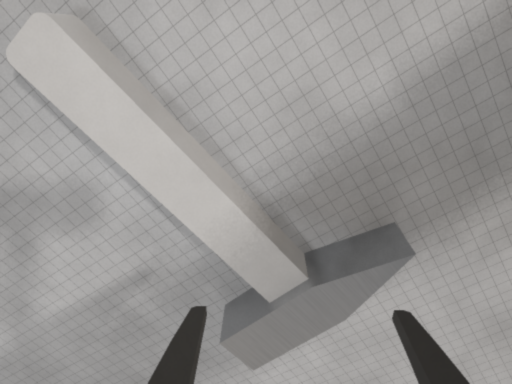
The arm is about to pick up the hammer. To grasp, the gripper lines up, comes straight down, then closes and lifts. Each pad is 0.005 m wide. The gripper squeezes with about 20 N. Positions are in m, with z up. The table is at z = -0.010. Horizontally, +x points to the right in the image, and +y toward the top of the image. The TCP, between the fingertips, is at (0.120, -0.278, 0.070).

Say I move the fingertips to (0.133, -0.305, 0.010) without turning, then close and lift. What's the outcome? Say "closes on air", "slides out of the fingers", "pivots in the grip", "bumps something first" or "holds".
bumps something first

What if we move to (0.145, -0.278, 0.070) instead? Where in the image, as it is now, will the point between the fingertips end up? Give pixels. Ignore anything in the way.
(367, 313)

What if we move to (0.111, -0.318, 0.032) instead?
(270, 313)

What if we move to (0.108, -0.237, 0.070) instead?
(265, 215)

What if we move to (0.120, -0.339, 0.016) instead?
(284, 318)

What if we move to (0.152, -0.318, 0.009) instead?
(339, 284)

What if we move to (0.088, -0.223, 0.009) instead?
(222, 122)

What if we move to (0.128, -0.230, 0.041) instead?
(318, 161)
